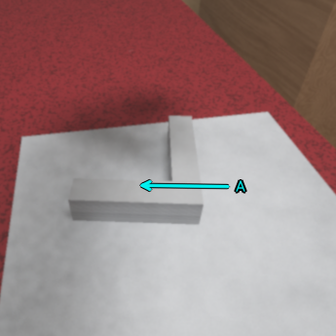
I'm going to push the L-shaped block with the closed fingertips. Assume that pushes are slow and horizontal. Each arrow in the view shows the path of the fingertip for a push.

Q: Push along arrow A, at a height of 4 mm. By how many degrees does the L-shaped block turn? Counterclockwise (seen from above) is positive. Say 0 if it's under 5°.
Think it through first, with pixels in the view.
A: The push goes from (227, 186) to (142, 185).
In the view, it goes mostly left.
The center of mass is at (159, 178). Projected to the push's height, it's at (158, 185).
The push's line passes through the center of mass.
Pushing left, through the center of mass, slides it with almost no turn.
Answer: 0
